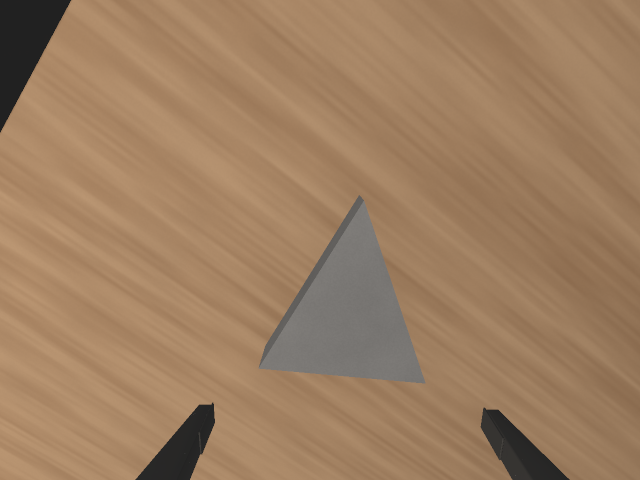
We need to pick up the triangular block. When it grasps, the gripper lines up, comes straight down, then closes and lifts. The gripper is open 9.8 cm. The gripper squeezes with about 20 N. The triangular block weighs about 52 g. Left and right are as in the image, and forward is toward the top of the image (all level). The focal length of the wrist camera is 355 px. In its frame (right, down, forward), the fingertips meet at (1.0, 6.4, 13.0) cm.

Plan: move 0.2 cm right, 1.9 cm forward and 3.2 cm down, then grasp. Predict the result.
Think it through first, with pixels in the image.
Open fingertips: (237, 324) and (458, 327)
Their height above the table: 1.6 cm
Way in: clear.
The fingers overlap it by 0.4 cm from their tips.
Width at the pads: 5.7 cm
Once gripped, the pads press on it about 25° from head-on.
Weight: about 52 g
Center of mass: (347, 312), 0.4 cm horizontally from the middle of where it's gripped
The pads can hold that.
Answer: It's held firmly, and lifts cleanly.

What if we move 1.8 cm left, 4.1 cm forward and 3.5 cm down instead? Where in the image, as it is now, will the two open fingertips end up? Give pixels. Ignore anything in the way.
(191, 274) and (417, 277)

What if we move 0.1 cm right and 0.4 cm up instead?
(212, 421) and (488, 425)

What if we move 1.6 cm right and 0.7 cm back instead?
(257, 429) and (521, 433)

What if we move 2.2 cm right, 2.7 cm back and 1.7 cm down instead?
(282, 438) and (509, 442)
